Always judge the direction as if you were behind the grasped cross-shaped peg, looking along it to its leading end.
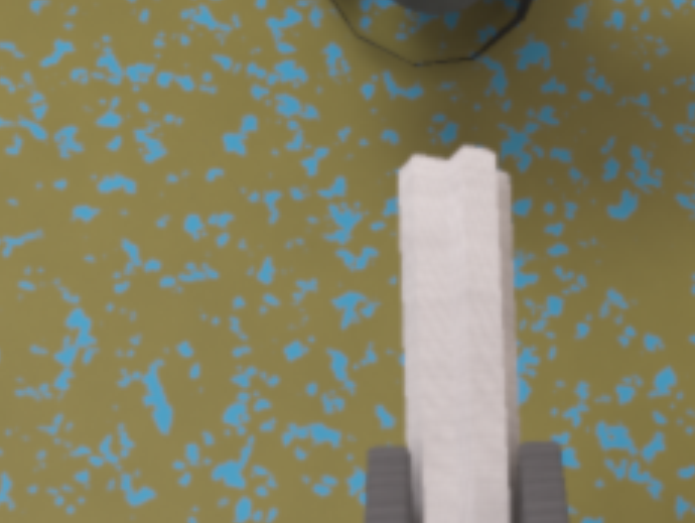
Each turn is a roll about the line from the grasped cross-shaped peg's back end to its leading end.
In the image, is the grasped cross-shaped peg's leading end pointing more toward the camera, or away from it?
away
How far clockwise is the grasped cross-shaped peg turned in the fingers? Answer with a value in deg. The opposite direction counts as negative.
27
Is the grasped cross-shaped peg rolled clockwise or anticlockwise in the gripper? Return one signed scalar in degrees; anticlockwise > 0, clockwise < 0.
-27
